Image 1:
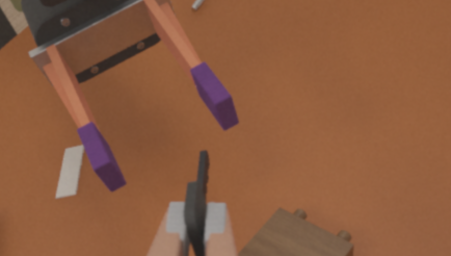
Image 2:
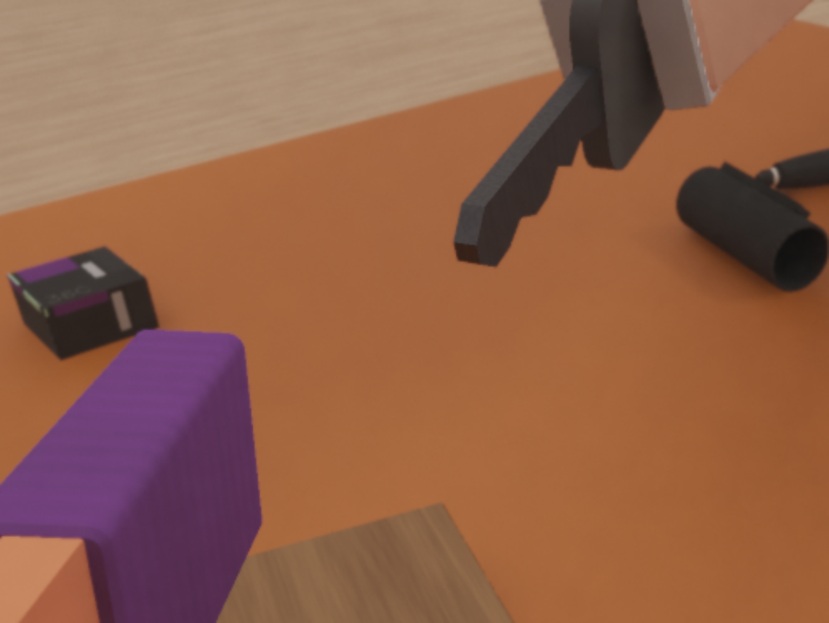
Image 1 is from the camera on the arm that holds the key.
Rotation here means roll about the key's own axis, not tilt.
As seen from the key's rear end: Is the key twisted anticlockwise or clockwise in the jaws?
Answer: Anticlockwise
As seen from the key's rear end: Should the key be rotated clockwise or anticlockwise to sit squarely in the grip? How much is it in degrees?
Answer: 12 deg clockwise
